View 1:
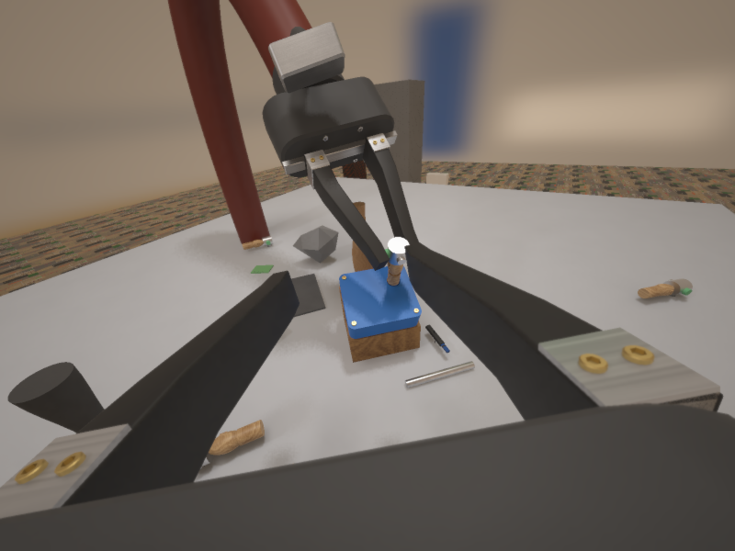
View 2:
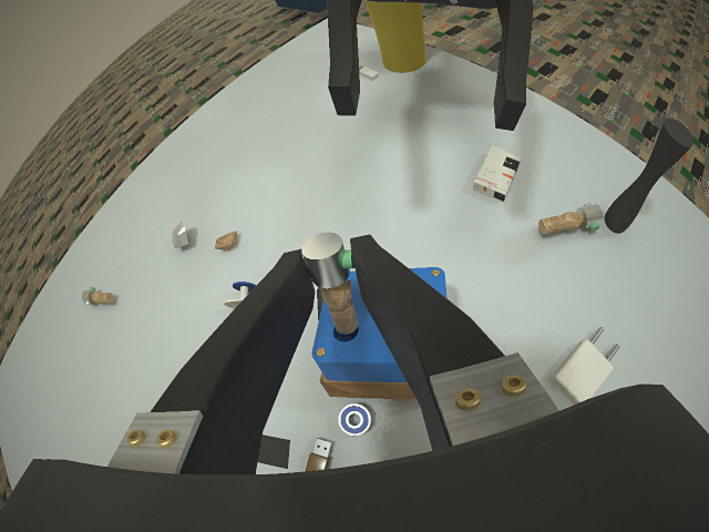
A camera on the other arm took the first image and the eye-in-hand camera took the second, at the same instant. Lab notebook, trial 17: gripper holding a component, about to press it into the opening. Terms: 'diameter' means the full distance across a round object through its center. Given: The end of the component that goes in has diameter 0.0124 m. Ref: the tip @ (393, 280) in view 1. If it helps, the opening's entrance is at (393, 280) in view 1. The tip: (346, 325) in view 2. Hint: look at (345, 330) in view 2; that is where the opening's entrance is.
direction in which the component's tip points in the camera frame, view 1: [0.00, 0.55, 0.83]
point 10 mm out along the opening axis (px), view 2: (341, 320)
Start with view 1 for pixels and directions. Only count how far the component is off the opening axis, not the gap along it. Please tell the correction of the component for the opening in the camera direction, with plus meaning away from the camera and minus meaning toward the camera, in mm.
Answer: +1.9 mm
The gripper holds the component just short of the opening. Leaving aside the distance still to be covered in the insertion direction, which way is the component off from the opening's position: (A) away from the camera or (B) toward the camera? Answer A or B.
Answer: B
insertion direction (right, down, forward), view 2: [0.20, 0.69, 0.69]
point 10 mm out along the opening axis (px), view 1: (394, 274)
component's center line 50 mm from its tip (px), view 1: (398, 249)
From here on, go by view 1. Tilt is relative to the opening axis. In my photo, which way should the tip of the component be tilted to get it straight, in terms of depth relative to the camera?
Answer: Toward the camera
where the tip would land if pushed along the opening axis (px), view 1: (393, 282)
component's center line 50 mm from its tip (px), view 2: (325, 255)
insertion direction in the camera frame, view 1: [-0.01, 0.59, 0.81]
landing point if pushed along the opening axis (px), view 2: (348, 328)
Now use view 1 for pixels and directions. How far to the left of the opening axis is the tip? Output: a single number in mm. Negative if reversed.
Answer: +0.2
